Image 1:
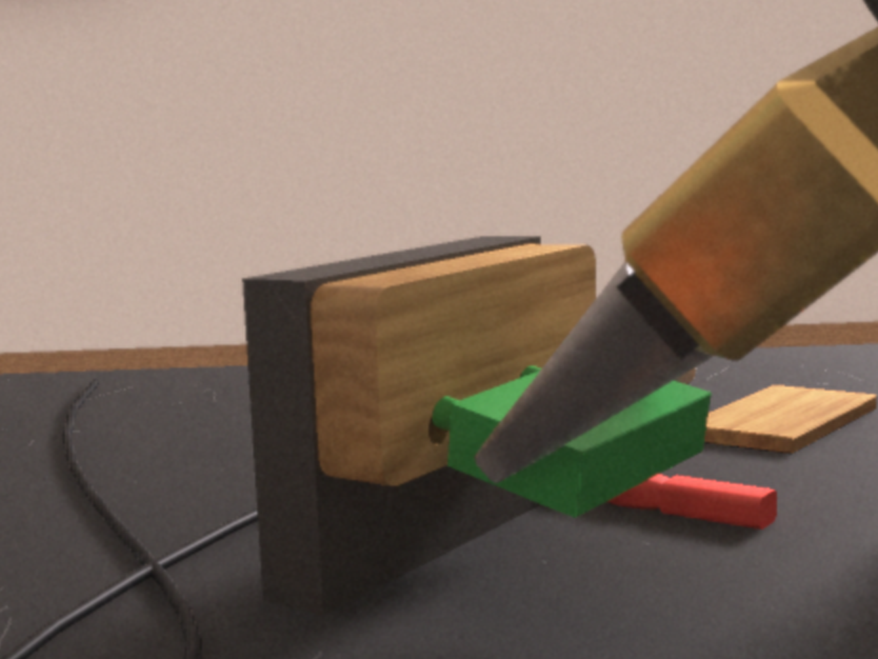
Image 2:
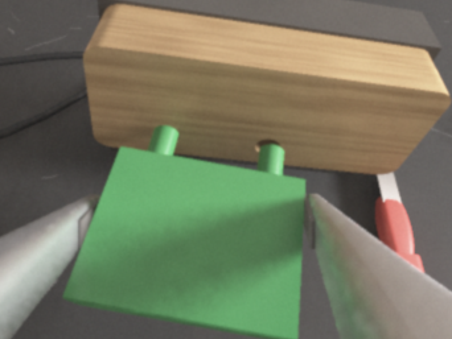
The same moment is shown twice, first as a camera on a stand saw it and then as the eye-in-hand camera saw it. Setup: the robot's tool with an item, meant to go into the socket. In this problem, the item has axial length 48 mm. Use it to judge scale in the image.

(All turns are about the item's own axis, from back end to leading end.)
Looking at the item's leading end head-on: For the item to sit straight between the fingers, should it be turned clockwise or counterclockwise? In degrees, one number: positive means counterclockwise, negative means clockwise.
-6

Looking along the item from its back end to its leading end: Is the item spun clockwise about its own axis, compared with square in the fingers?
yes

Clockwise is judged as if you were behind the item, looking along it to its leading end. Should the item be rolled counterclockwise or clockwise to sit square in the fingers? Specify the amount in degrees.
counterclockwise, 6°

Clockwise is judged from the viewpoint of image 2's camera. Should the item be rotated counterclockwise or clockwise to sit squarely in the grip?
counterclockwise
